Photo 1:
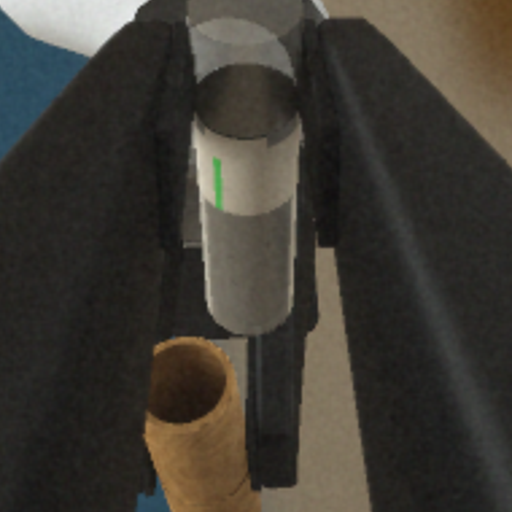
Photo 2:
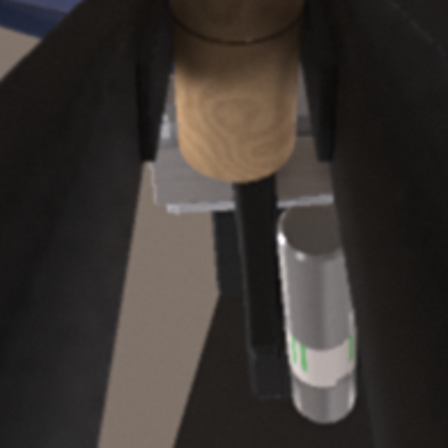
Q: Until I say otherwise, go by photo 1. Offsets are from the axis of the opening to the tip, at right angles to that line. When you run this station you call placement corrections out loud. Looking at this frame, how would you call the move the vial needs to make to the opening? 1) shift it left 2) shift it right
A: 1
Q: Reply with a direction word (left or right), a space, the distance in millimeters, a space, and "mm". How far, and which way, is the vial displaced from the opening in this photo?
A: right 14.0 mm
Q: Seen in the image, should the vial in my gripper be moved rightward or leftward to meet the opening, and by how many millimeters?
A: Leftward, 14.0 mm
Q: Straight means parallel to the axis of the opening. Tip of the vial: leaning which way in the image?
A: Left
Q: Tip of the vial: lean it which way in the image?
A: Right
